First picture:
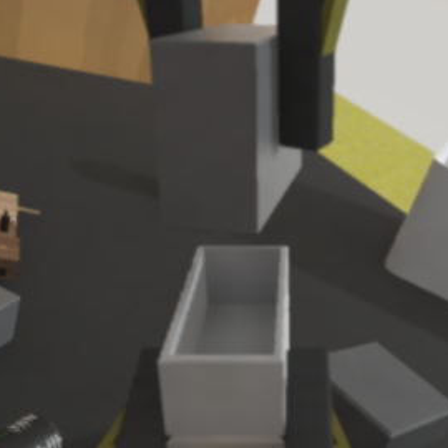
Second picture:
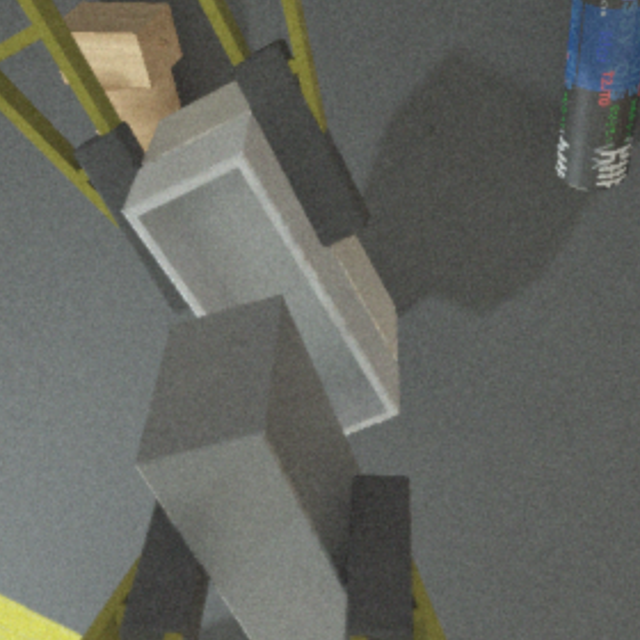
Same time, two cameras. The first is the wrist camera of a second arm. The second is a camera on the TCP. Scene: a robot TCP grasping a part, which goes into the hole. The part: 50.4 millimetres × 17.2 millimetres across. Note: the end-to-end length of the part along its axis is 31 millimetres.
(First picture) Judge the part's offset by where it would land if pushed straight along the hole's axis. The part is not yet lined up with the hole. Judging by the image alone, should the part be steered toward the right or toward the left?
Toward the left

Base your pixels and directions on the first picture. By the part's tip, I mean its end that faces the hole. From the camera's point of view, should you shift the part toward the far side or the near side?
The near side
